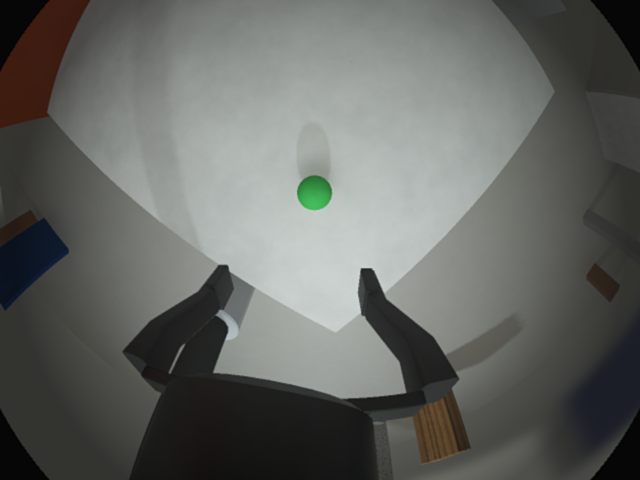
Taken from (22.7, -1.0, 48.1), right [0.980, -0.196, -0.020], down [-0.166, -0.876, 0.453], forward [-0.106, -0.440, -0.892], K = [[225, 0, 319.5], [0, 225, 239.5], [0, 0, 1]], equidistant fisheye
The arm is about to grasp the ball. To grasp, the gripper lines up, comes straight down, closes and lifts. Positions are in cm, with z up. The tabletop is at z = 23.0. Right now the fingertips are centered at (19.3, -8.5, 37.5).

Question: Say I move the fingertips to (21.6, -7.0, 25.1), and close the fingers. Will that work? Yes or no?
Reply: Yes

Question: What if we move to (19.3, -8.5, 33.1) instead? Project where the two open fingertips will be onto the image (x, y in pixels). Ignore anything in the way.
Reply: (251, 244) and (351, 246)

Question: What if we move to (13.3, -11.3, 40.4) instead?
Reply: (167, 339) and (269, 357)
